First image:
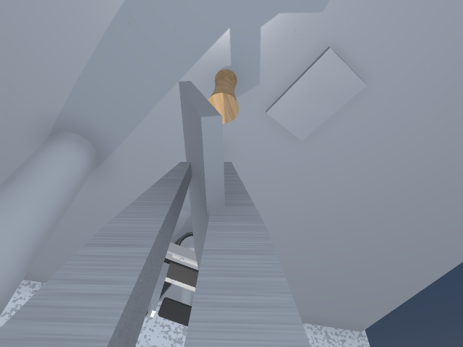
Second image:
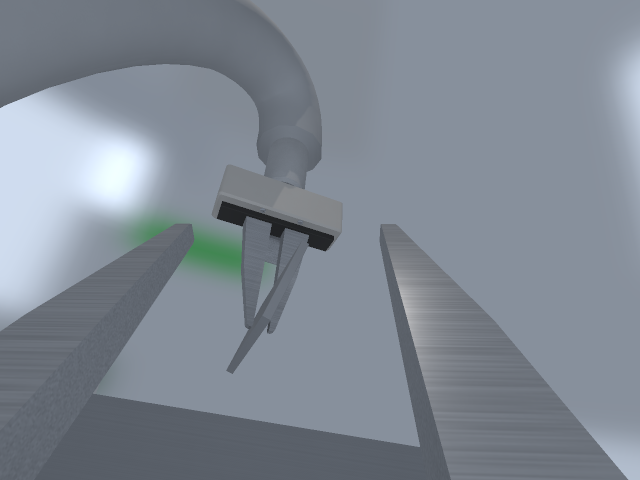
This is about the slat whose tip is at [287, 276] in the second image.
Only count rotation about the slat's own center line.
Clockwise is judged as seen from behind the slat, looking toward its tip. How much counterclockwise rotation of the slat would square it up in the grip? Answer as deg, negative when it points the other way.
-16.8
